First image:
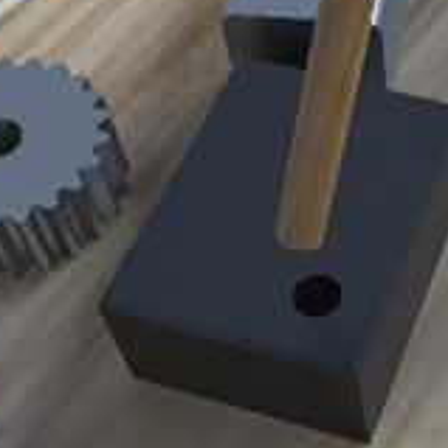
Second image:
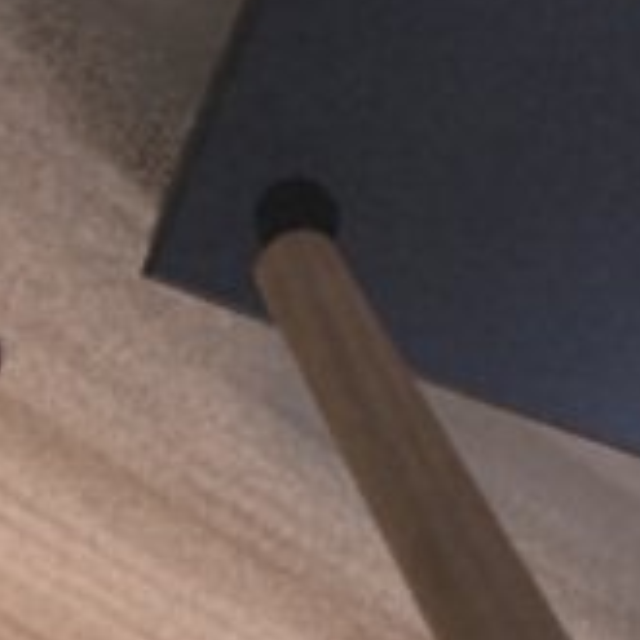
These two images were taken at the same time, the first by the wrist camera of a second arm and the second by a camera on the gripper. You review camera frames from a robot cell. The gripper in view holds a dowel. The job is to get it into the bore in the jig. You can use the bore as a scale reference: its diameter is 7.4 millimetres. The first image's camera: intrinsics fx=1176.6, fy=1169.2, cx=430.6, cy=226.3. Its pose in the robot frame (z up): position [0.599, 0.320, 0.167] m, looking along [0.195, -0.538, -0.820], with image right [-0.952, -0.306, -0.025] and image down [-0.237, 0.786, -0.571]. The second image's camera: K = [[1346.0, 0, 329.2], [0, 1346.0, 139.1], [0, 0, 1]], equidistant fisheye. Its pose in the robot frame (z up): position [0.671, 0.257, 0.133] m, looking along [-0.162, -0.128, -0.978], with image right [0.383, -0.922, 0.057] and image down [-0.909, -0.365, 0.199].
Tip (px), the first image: [299, 235]
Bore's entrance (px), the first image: [317, 295]
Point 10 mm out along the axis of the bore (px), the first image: [309, 257]
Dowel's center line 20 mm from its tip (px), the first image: [324, 111]
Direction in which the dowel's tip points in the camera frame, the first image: [-0.22, 0.76, 0.61]
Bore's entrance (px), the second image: [296, 219]
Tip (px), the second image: [297, 267]
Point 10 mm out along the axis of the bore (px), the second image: [301, 252]
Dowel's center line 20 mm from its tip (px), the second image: [389, 438]
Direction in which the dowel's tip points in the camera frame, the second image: [-0.30, -0.45, 0.84]
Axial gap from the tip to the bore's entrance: 16.2 mm
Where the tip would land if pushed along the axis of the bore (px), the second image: [290, 211]
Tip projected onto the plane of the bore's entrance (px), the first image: [312, 299]

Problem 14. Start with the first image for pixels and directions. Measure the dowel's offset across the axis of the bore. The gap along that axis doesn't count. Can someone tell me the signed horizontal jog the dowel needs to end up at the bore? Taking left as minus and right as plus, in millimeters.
+0.7 mm

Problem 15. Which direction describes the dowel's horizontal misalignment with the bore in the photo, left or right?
Left

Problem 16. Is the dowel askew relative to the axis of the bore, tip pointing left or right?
Left

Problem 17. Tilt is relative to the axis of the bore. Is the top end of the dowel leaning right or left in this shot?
Right.

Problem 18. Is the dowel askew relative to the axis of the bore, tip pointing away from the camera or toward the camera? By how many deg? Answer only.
13° toward

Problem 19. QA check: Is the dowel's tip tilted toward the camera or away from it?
The tip is tilted 13° toward the camera.

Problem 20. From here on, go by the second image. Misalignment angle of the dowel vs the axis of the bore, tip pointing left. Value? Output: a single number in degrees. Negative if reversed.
14

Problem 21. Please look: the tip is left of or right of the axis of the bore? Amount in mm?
0.5 mm left

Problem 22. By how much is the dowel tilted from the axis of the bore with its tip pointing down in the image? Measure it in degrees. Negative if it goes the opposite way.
-16

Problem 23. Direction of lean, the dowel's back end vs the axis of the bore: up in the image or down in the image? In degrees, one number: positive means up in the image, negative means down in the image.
-16
